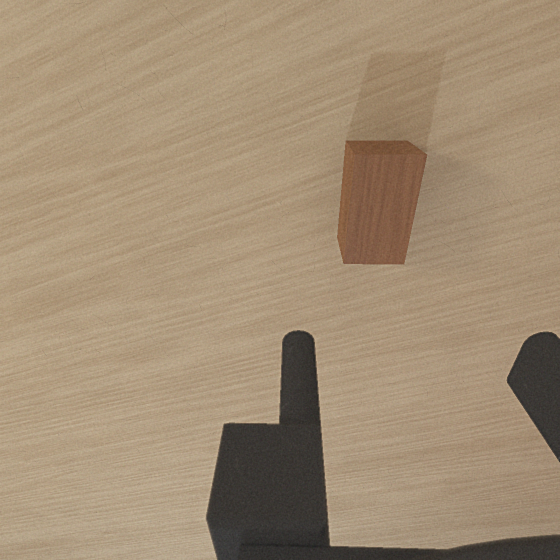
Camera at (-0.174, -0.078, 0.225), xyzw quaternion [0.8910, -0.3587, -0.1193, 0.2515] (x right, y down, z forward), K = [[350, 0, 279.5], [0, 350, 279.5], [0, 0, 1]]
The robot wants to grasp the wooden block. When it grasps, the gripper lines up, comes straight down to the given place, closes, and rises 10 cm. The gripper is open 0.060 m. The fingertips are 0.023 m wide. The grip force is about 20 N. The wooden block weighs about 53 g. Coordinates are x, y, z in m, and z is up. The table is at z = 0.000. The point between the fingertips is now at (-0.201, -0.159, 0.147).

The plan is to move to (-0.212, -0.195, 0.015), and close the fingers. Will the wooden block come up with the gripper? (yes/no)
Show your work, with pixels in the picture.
Open fingertips: (326, 253) and (417, 253)
Their height above the table: 0.015 m
Way in: clear.
The fingers overlap it by 0.022 m from their tips.
Width at the pads: 0.036 m
Once gripped, the pads press on it head-on.
Weight: about 53 g
Center of mass: (375, 202), 0.031 m horizontally from the middle of where it's gripped
The pads can hold that.
Answer: yes

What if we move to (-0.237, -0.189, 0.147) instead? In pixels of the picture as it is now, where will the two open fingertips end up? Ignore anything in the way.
(293, 448) and (455, 451)

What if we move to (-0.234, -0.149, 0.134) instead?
(224, 364) and (391, 366)
